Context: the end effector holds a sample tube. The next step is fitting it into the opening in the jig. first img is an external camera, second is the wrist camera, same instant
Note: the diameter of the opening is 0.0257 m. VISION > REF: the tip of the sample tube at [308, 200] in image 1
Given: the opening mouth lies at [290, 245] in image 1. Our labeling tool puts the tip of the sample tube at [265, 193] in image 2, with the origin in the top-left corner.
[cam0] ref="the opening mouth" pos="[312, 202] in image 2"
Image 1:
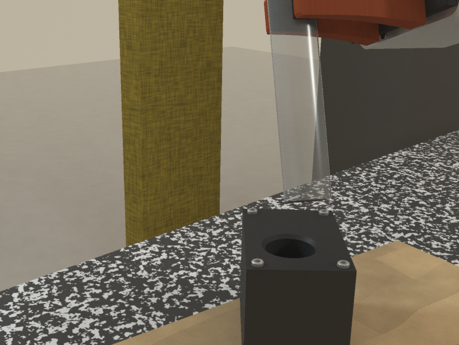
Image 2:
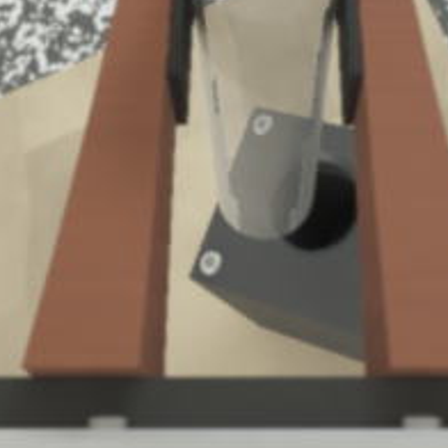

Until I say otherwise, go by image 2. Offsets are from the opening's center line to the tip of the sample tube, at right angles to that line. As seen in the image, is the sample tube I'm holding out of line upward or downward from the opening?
downward

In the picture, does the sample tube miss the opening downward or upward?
It misses downward in the picture.

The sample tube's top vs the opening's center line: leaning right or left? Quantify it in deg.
Right, 19°

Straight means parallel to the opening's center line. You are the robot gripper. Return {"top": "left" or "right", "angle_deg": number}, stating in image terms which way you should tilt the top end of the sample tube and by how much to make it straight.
{"top": "left", "angle_deg": 19}
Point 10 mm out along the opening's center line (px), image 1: [291, 227]
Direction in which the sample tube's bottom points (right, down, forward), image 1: [0.09, 1.00, 0.01]
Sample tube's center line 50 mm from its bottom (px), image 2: [265, 107]
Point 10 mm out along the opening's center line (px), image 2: [301, 189]
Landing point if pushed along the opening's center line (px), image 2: [295, 225]
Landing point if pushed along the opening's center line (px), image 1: [304, 247]

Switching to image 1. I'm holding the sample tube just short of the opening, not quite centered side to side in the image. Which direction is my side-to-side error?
Rightward.

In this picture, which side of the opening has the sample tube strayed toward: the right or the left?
It has strayed toward the right.
